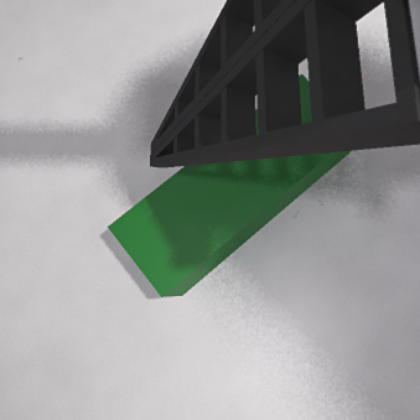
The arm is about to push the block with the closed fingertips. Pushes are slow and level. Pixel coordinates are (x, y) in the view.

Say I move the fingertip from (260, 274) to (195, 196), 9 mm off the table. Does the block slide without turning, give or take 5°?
No
